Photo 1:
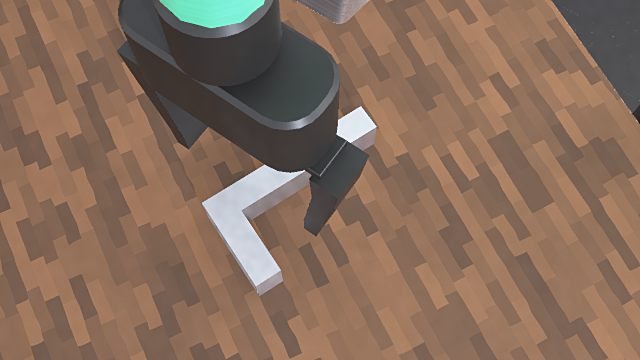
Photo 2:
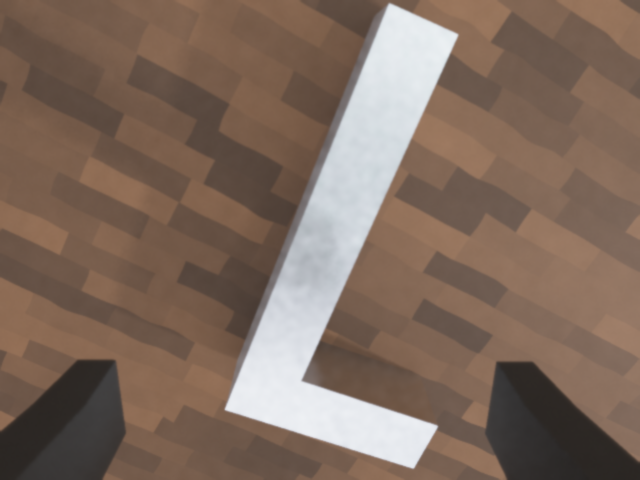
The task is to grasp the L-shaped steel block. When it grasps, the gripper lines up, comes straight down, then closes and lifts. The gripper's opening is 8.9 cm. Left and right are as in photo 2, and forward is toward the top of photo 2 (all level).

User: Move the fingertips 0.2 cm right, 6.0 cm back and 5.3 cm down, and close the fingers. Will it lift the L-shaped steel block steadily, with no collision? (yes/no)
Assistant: no

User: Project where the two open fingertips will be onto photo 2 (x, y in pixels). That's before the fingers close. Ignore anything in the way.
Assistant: (199, 441) and (430, 441)

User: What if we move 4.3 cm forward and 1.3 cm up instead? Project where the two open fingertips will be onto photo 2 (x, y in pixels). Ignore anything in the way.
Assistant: (65, 247) and (539, 252)

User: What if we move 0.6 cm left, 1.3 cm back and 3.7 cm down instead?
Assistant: (151, 358) and (428, 359)

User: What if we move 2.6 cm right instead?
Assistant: (228, 396) and (594, 397)

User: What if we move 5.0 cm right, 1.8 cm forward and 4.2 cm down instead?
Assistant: (324, 260) and (608, 262)

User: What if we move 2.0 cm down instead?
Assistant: (147, 352) and (466, 354)

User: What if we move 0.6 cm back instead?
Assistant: (124, 416) and (487, 417)

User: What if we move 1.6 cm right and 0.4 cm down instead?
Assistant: (190, 389) and (547, 390)

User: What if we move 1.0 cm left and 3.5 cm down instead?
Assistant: (129, 326) and (418, 327)
